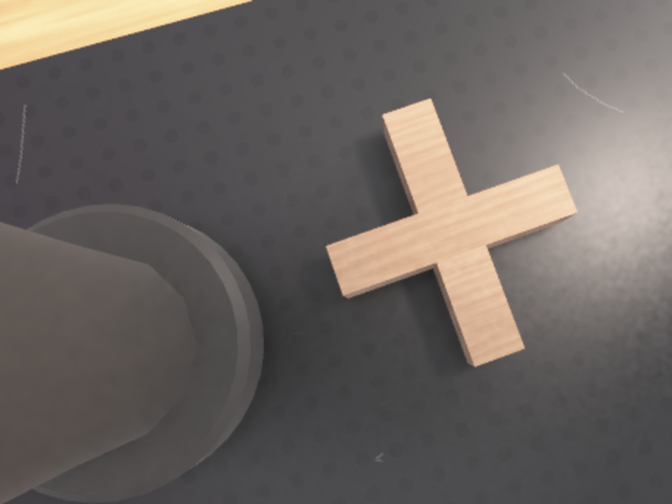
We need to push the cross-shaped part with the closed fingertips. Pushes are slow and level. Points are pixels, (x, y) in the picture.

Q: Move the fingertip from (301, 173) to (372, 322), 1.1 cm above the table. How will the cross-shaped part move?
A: It slides, and turns counterclockwise by about 40° (seen from above).
